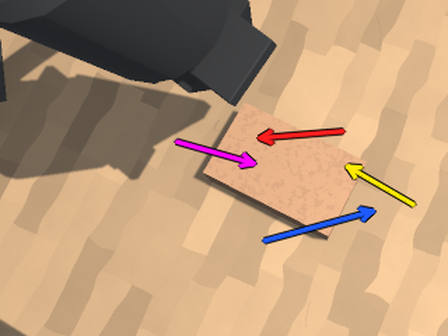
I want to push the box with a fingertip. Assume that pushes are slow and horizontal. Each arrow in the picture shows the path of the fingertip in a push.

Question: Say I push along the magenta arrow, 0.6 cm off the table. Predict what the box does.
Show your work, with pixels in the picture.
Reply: The push goes from [177, 141] to [253, 163].
In the picture, it goes mostly right.
The center of mass is at [286, 171].
The push's line passes through the center of mass.
Pushing right, through the center of mass, slides it with almost no turn.
Answer: It slides along with almost no turn.
